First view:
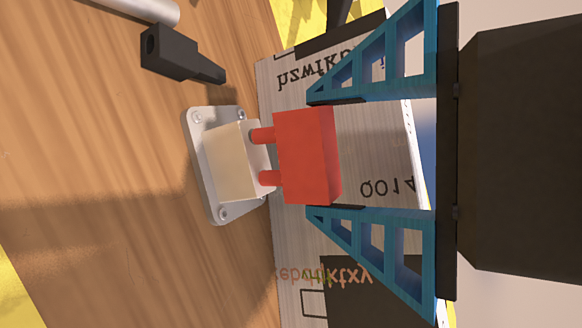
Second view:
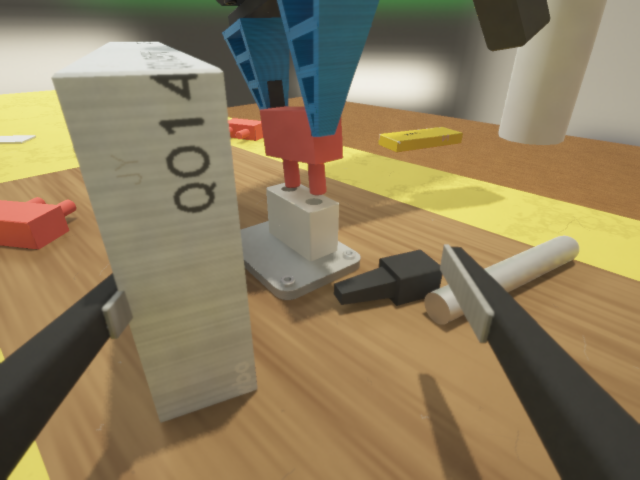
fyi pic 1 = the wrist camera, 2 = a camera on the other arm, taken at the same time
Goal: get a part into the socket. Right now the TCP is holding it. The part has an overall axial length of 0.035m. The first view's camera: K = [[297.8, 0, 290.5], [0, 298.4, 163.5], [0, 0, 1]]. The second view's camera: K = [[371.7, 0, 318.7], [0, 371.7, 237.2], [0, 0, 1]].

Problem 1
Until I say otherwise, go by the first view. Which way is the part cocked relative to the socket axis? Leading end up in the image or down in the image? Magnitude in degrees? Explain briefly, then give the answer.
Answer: Leading end at (258, 157)
30 mm back along its center line: (319, 154)
If it were straight, that would be at (317, 144)
The difference has a component of 9.9 px down in the image
At about 2.49 px/mm, that's 9.9 / 2.49 = 4.0 mm
Its back end leans asin(4.0 / 30) = 8° that way, so its leading end points up in the image
Answer: up, 8 degrees

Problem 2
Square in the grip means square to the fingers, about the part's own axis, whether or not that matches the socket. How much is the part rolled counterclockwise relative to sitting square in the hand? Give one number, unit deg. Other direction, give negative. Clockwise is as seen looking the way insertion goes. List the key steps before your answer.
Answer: Across its leading end, its midline runs from (254, 128) to (263, 185)
Square in the fingers, that would run from (257, 128) to (259, 186)
So it's rolled about 12° counterclockwise
Answer: 12

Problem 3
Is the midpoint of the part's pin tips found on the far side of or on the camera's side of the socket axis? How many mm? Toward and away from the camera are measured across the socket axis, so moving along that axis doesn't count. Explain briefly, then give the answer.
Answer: The first view: leading end at (258, 157), socket at (258, 156)
The second view: leading end at (305, 189), socket at (301, 194)
Let g be the gap along the axis, d the offset away from the first view's camera, and s the offset downward in the first view
s ≈ 0.4 mm
In the first view it looks 0.0 mm out along the axis: 0.8 g + 0.59 d = 0.0
In the second view it looks 2.4 mm out along the axis: 0.92 g - 0.21 d + 0.32 s = 2.4
Solving: g = 1.9 mm, d = -2.6 mm
Answer: camera's side, 2.6 mm
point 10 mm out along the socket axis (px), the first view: (276, 152)
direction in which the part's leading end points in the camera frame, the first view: [-0.87, 0.04, 0.50]
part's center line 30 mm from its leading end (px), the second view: (298, 121)
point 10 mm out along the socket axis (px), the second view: (300, 173)
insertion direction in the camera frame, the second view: [-0.01, 0.87, 0.48]
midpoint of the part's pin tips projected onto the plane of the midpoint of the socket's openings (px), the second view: (305, 193)
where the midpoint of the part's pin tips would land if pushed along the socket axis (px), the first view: (255, 158)

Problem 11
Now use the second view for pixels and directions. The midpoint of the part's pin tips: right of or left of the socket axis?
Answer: right

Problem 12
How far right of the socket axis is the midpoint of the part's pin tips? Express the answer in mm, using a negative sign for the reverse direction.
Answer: 1.9
